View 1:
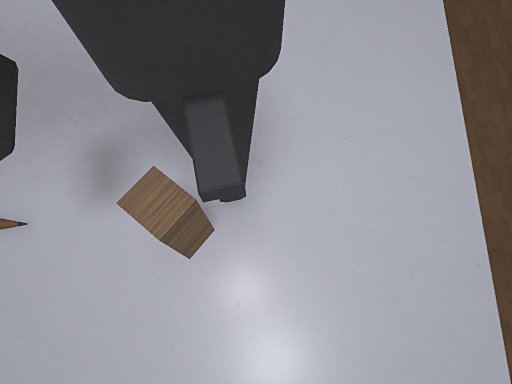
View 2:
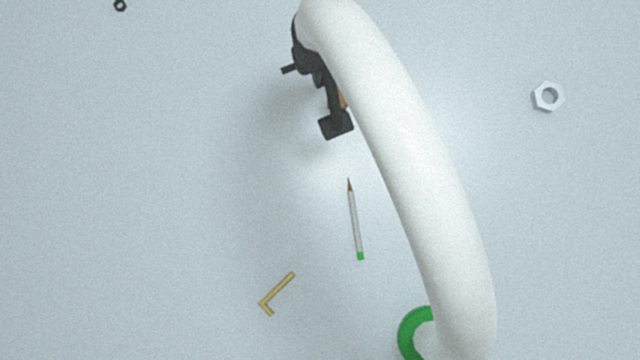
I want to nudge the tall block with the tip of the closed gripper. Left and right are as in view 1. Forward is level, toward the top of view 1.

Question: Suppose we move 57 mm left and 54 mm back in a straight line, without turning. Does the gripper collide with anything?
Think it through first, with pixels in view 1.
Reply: Path of the gripper's tip: [231, 188] to [128, 278]
Height above the table: 21 mm to 21 mm
After 12 mm, a finger hits the tall block at [188, 194].
Answer: Yes.
